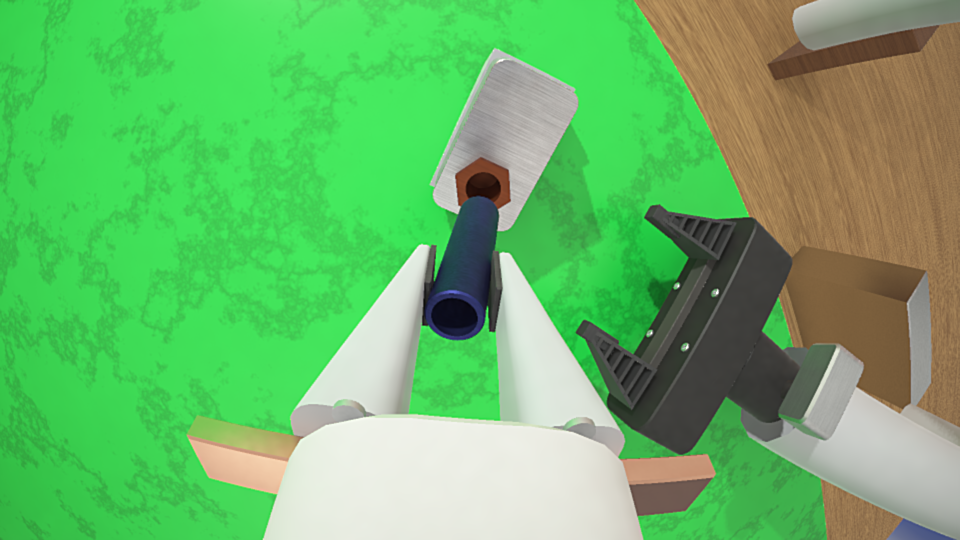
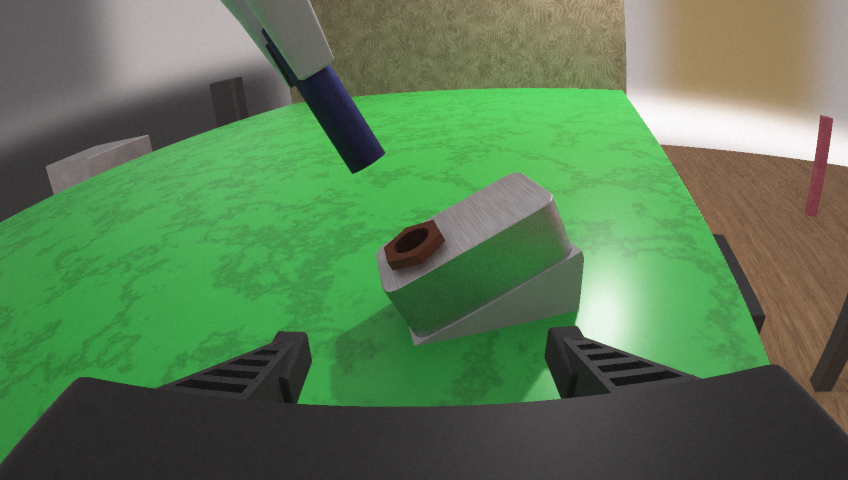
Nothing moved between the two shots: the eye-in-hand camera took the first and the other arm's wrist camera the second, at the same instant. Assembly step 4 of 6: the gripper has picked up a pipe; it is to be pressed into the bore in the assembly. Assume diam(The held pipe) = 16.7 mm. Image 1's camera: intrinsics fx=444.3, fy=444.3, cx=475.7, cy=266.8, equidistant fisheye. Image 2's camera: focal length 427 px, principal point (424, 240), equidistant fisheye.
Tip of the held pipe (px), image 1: (478, 215)
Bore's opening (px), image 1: (483, 189)
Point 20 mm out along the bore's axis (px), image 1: (483, 204)
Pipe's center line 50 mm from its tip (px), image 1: (463, 277)
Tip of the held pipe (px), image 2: (368, 162)
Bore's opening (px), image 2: (411, 240)
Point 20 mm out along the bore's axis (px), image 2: (389, 204)
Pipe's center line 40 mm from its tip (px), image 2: (317, 82)
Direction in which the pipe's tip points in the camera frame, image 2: [0.50, 0.79, 0.35]
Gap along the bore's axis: 39 mm
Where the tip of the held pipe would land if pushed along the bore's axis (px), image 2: (412, 236)
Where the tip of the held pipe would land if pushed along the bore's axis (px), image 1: (478, 184)
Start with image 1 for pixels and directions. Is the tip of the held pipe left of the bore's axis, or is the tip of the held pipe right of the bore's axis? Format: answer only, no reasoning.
Left
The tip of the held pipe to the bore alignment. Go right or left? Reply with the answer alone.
Right
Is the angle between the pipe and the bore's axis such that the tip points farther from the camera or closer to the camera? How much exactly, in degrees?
Farther, 1 deg
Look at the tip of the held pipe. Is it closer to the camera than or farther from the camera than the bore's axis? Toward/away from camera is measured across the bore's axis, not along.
Closer
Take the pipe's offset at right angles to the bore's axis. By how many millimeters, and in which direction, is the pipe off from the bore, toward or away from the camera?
3 mm toward the camera
